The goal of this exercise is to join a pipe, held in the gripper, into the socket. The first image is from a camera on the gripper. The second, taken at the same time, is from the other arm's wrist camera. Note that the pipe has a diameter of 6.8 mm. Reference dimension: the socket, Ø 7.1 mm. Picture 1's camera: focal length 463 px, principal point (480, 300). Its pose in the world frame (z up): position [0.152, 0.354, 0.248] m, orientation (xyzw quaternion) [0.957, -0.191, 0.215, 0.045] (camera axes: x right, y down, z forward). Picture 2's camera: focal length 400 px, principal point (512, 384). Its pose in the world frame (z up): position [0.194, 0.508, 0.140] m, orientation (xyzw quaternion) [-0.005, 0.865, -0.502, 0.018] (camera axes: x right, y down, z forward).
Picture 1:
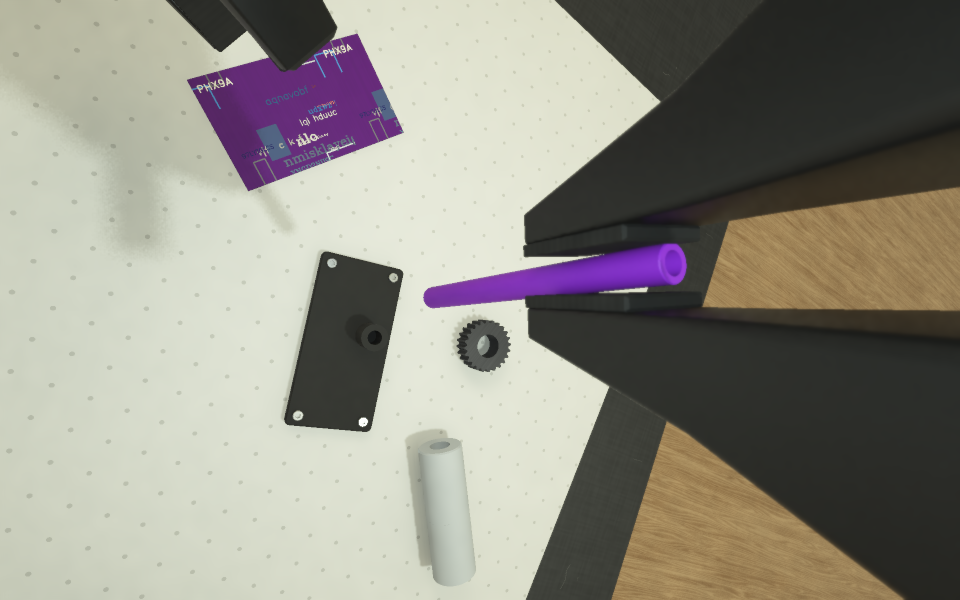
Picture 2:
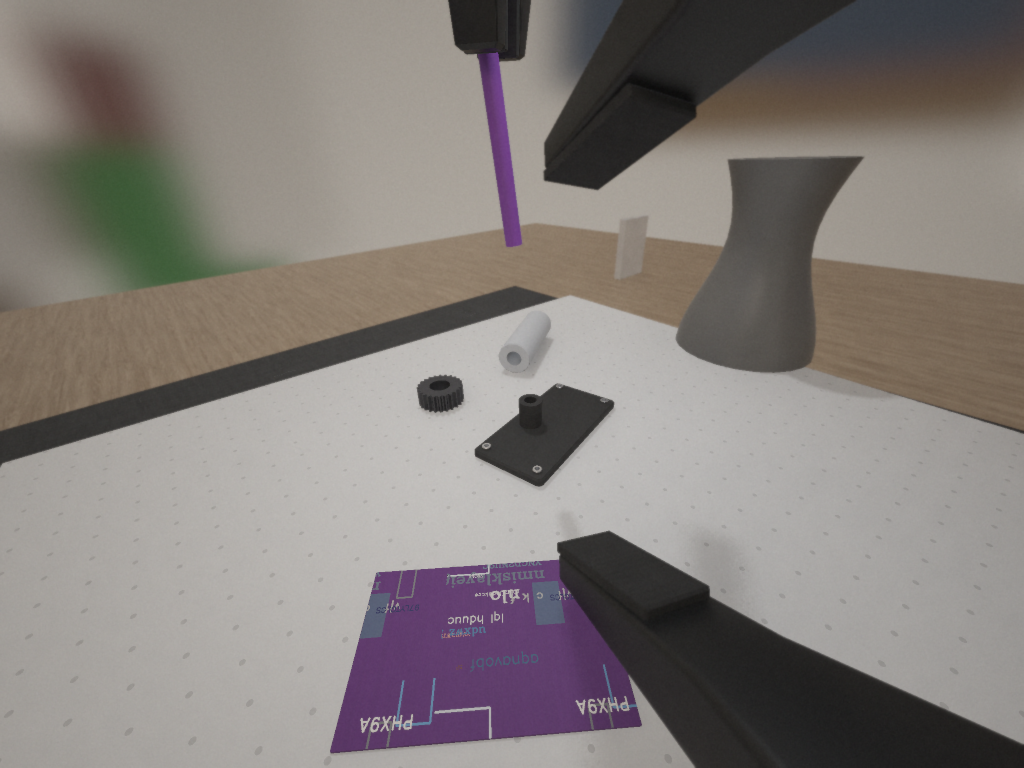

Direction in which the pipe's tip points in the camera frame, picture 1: [-0.52, 0.06, 0.85]
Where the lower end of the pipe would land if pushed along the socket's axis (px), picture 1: (372, 297)
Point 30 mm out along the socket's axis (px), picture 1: (390, 343)
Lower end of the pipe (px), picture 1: (433, 297)
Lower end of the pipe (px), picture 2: (514, 244)
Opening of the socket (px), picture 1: (374, 337)
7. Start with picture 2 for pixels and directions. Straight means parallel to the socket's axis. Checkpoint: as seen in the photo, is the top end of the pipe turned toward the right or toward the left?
left
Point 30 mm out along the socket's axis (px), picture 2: (530, 351)
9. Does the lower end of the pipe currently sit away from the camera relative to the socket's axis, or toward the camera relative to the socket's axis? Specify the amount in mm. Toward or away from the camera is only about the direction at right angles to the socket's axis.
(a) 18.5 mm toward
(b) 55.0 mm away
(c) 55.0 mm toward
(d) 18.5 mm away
a
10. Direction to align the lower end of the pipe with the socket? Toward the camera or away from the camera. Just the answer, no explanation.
Away
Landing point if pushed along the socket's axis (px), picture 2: (518, 418)
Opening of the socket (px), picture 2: (530, 399)
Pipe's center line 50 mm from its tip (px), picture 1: (527, 284)
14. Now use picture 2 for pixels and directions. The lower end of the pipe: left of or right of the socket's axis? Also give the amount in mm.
Left, 6.8 mm
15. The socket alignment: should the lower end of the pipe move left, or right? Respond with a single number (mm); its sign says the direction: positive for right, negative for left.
6.8
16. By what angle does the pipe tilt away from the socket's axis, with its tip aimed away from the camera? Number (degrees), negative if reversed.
1
